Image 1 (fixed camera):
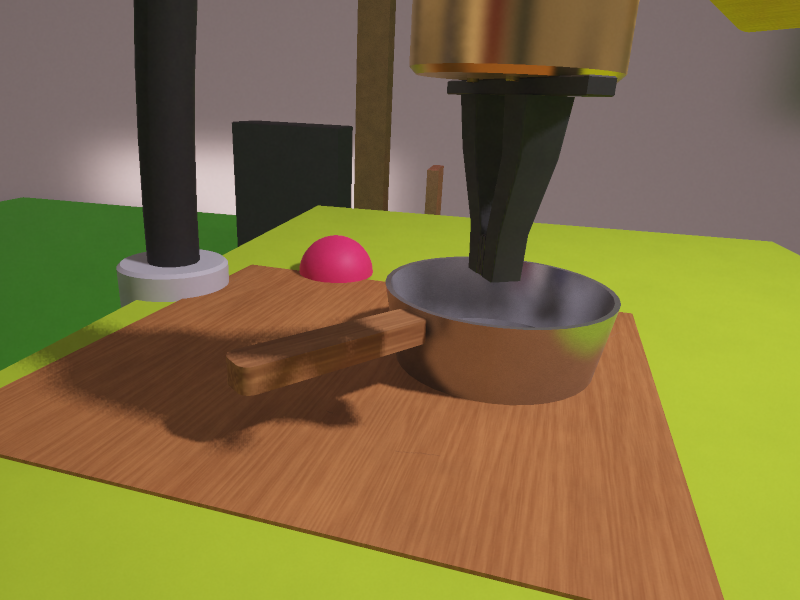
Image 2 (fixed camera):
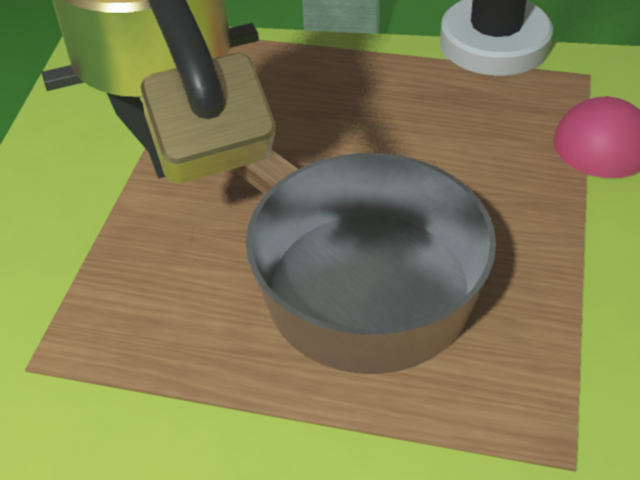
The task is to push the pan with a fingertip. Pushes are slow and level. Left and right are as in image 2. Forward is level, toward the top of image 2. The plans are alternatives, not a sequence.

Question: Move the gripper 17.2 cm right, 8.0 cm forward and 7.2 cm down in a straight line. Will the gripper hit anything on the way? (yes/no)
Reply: yes

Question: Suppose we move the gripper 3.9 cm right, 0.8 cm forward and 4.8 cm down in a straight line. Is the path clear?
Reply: No.

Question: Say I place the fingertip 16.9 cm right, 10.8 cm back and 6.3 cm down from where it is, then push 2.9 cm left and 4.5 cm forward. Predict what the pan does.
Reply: It slides along with almost no turn.

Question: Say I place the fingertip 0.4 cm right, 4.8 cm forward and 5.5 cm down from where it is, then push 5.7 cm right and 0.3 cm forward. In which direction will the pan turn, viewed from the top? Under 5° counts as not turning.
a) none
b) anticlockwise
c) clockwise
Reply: c

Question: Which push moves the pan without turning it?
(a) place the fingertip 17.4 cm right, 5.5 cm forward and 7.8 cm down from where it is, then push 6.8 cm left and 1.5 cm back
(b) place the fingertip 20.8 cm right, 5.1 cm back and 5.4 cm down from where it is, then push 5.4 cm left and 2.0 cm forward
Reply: (b)
